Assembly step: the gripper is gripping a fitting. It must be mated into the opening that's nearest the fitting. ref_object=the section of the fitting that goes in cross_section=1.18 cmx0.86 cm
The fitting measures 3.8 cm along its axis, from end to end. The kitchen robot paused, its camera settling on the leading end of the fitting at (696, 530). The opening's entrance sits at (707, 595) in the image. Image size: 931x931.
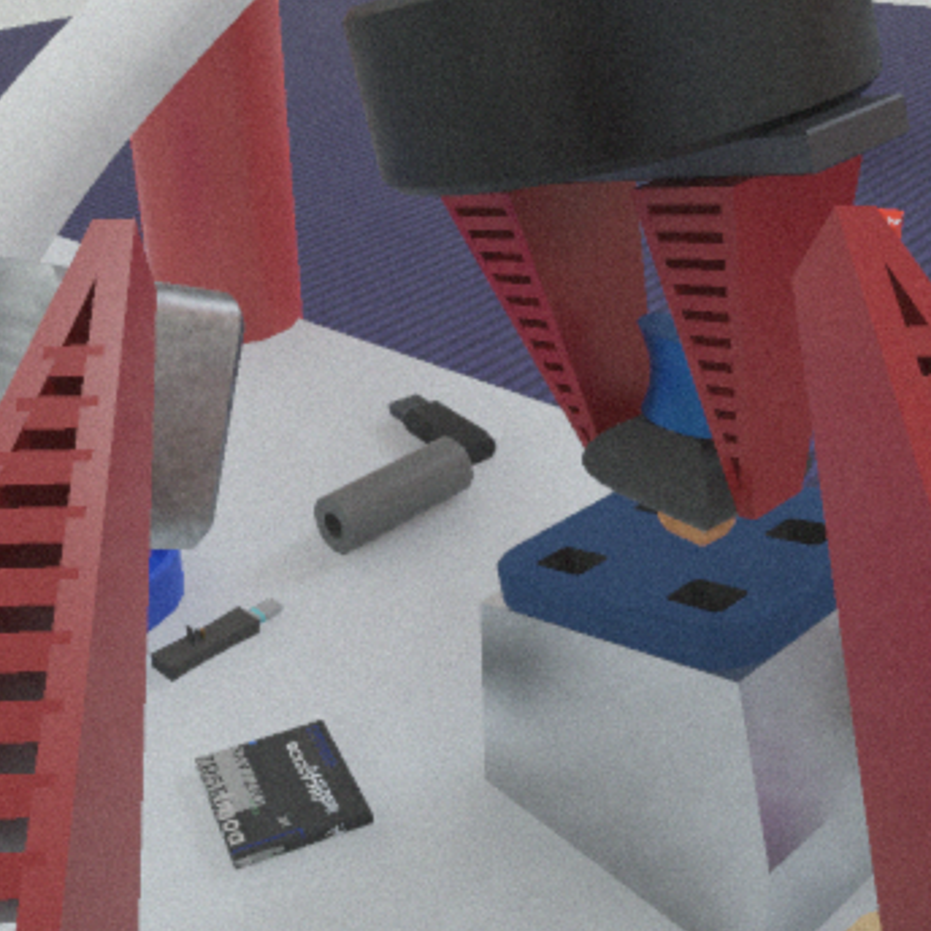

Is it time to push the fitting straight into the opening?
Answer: Not yet. Tilt the fitting's rear end 7° to the left and 6° away from the viewer, pivoting on its tip. Roll it 5° anticlockwise, as seen from its rear end. Then guide it straight in.
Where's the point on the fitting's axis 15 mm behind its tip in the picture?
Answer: (694, 454)
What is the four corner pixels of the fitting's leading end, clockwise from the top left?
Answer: (662, 528), (689, 514), (729, 532), (703, 546)
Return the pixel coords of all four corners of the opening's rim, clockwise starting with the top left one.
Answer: (662, 598), (695, 577), (752, 591), (719, 614)
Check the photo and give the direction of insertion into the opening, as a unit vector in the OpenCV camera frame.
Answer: [0.20, 0.96, 0.21]
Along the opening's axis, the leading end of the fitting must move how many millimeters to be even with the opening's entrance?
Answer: 13 mm
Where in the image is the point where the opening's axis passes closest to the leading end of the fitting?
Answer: (696, 530)
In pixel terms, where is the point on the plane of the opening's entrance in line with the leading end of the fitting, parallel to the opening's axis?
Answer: (707, 595)
